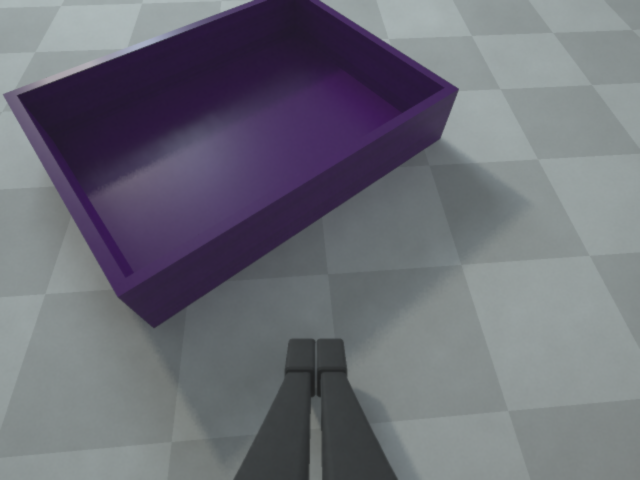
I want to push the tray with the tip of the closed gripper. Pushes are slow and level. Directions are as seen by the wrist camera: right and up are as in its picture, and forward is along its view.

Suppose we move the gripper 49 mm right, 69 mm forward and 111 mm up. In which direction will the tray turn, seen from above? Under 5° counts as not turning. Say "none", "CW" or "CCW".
CCW
